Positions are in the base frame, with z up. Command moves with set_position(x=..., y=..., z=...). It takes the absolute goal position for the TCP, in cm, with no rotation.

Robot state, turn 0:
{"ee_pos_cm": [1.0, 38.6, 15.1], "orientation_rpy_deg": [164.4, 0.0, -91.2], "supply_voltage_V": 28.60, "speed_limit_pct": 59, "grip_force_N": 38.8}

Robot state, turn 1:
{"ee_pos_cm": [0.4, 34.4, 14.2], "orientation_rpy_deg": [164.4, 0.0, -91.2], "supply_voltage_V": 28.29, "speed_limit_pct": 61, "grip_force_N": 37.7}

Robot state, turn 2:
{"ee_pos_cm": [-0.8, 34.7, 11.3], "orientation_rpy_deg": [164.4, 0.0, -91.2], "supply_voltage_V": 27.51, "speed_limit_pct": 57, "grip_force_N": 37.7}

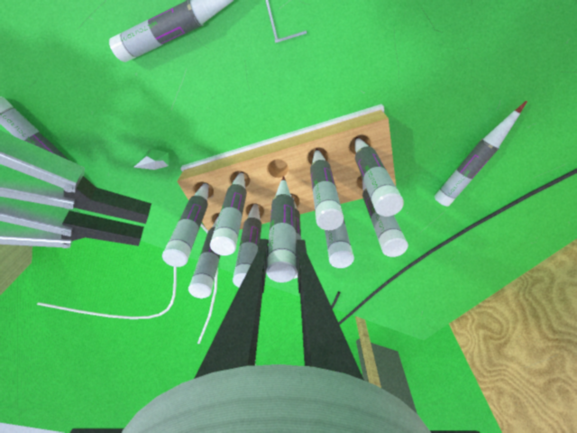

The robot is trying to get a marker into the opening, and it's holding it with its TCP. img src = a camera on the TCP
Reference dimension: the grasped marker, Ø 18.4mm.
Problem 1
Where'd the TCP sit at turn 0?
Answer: [1.0, 38.6, 15.1]
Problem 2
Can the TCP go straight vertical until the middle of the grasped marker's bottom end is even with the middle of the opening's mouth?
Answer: set_position(x=-0.8, y=34.7, z=9.8)
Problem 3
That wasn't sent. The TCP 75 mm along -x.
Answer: set_position(x=-8.3, y=34.7, z=11.3)
